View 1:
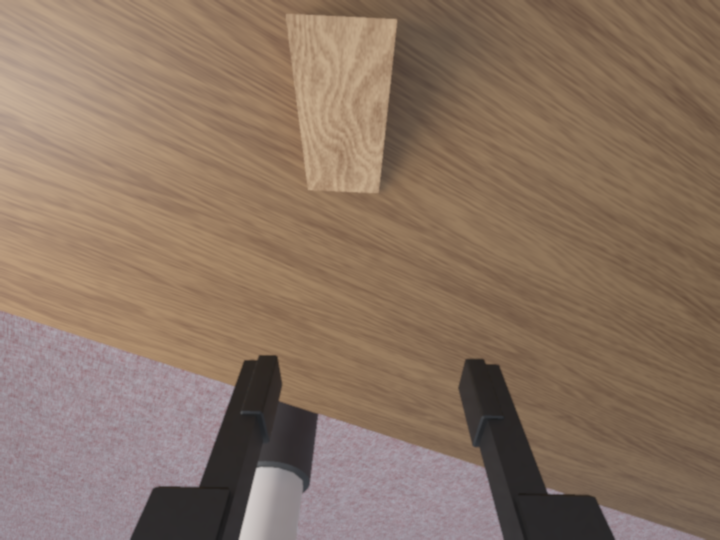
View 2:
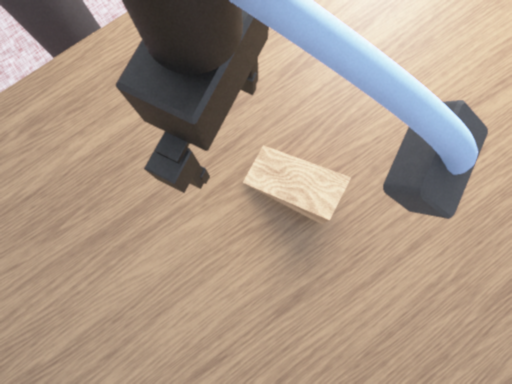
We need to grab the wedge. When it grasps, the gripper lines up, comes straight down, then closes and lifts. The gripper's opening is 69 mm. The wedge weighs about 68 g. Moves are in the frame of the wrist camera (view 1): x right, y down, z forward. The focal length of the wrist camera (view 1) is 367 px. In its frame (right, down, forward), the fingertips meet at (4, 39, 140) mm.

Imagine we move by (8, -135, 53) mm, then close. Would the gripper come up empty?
Yes.

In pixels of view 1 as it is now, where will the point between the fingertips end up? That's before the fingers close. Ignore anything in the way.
(382, 86)

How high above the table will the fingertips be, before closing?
21 mm

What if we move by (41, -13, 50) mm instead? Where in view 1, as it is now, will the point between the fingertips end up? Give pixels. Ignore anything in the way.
(446, 319)

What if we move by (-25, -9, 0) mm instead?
(306, 349)

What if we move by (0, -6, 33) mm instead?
(368, 339)

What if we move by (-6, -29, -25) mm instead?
(355, 302)
